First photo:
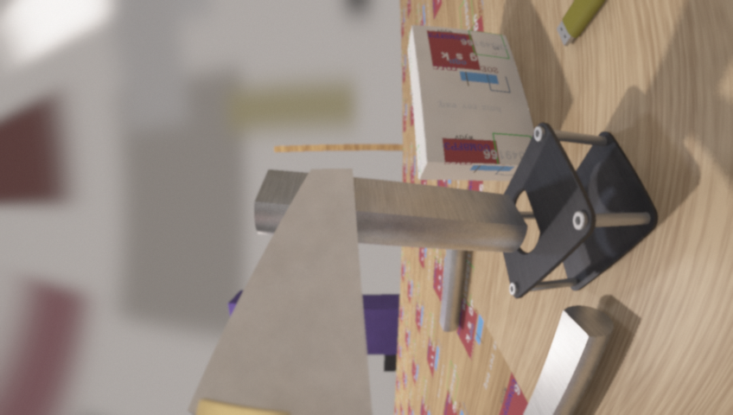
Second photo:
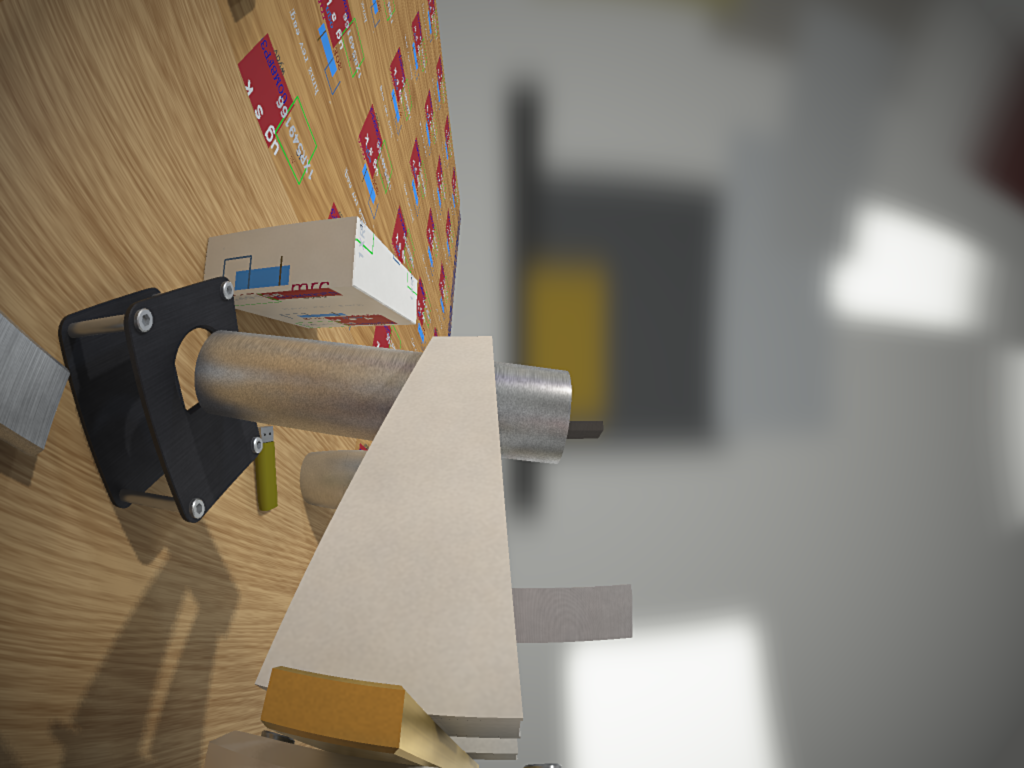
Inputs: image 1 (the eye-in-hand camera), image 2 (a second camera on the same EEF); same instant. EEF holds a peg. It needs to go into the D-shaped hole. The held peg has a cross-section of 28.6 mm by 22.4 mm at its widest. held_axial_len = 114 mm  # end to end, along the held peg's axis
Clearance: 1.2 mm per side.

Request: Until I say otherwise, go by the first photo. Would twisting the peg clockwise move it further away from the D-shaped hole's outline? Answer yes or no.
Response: No
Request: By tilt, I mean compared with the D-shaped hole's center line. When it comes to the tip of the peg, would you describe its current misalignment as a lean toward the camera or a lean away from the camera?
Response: Away
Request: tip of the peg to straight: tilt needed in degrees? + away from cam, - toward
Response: -6°
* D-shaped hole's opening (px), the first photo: (523, 221)
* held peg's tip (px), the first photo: (511, 222)
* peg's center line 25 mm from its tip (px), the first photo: (465, 218)
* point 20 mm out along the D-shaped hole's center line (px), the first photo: (487, 221)
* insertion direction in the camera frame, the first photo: [1.00, 0.00, 0.00]
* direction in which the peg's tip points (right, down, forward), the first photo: [0.99, 0.09, 0.11]
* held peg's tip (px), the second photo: (218, 372)
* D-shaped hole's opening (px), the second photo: (204, 372)
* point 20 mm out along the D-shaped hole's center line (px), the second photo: (249, 371)
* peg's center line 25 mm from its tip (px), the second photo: (280, 381)
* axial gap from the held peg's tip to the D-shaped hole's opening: 7.0 mm
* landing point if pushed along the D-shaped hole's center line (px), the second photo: (203, 373)
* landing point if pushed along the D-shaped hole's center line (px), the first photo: (523, 222)
